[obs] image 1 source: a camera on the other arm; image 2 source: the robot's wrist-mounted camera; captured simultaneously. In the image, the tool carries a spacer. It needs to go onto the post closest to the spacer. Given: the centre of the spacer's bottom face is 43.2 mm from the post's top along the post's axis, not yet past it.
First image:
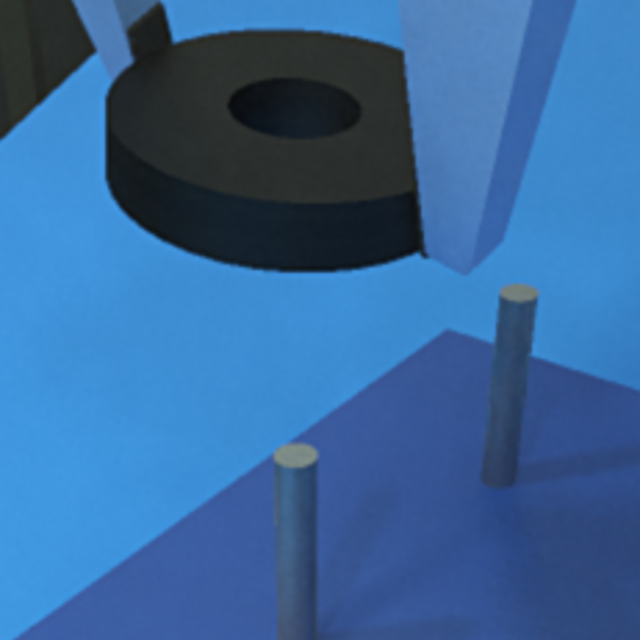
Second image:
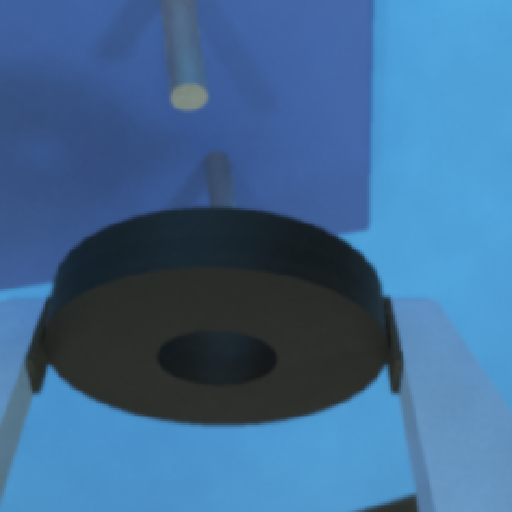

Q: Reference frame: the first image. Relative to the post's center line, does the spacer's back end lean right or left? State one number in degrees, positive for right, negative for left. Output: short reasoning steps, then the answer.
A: Leading end at (288, 175)
10 mm back along its center line: (295, 101)
If it were straight, that would be at (287, 98)
The difference has a component of 8.0 px right
At about 7.9 px/mm, that's 8.0 / 7.9 = 1.0 mm
Its back end leans asin(1.0 / 10) = 6° that way, so its leading end points left
Answer: 6
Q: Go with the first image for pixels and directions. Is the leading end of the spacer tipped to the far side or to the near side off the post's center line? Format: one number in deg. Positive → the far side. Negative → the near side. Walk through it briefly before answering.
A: If it were straight, the spacer would be seen about 68° from end-on
It's seen about 63° from end-on
Its back end leans 68 - 63 = 5° to the near side, so its leading end points to the far side
Answer: 5
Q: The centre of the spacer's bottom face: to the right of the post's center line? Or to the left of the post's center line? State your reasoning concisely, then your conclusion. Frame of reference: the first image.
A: Leading end at (288, 175), post at (295, 455)
Gap along the axis ≈ 43.2 mm
Pushed straight on, it lands at (291, 452)
Its miss has a component of 4.5 px left
Scale that way ≈ 6.54 px/mm
Offset = 4.5 / 6.54 = 0.7 mm
Answer: Left
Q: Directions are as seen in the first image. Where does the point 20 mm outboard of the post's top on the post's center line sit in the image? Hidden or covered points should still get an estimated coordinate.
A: (294, 337)
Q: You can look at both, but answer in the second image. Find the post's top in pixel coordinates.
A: (189, 97)
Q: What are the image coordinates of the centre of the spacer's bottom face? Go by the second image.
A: (219, 303)
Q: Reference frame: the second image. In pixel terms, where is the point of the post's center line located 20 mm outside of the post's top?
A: (198, 183)
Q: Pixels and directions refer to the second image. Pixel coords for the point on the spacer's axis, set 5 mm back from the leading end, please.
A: (218, 333)
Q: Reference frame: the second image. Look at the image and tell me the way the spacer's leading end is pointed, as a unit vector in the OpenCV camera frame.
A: [0.00, -0.80, 0.60]
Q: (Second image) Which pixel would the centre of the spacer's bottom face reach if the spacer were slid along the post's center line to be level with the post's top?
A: (194, 97)
